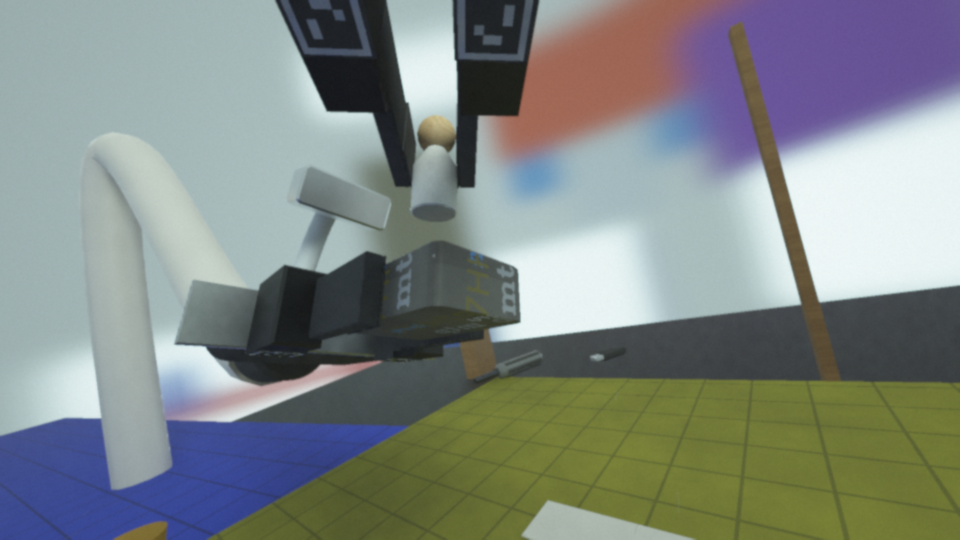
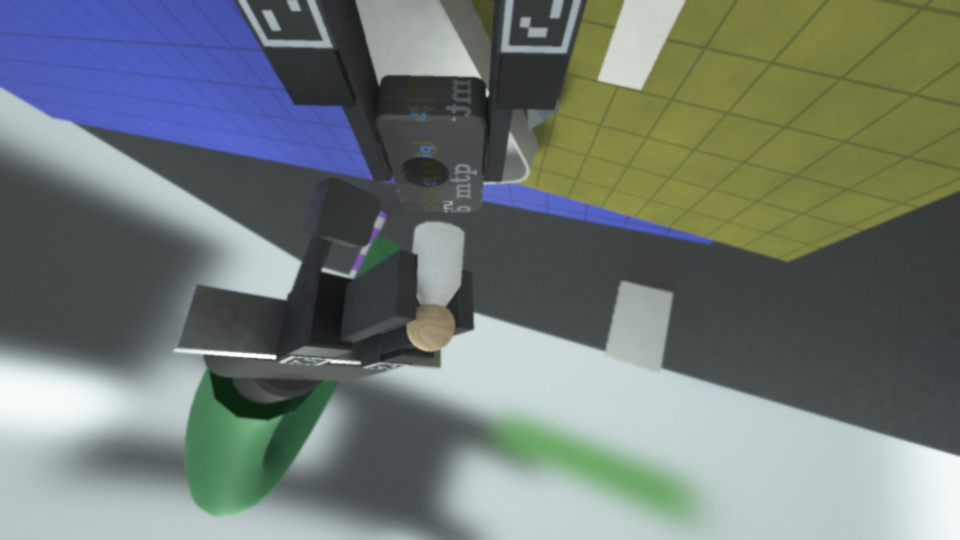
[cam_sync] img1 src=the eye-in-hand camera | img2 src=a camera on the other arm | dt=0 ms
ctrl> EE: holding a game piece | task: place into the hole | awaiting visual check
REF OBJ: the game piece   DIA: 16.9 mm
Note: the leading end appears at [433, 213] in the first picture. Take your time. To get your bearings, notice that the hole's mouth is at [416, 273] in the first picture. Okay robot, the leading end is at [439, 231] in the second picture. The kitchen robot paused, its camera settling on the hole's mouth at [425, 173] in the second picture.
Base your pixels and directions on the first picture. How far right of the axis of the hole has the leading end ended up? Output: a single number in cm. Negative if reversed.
0.51
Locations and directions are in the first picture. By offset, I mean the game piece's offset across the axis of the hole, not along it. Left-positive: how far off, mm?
-5.1 mm
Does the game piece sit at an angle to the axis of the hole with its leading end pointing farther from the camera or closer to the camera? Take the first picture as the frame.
Farther
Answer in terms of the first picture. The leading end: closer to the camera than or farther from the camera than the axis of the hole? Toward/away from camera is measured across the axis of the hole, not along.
Farther
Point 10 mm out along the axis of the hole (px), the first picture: [417, 245]
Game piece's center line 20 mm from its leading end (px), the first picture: [435, 165]
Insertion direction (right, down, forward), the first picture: [0.01, 0.94, -0.33]
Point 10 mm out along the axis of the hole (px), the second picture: [423, 196]
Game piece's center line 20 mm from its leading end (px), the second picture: [434, 287]
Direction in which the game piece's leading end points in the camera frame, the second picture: [0.05, -0.95, 0.30]
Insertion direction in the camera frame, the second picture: [-0.01, -0.93, 0.37]
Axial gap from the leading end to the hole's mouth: 2.45 cm
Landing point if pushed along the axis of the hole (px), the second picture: [442, 173]
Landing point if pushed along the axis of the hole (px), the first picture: [431, 276]
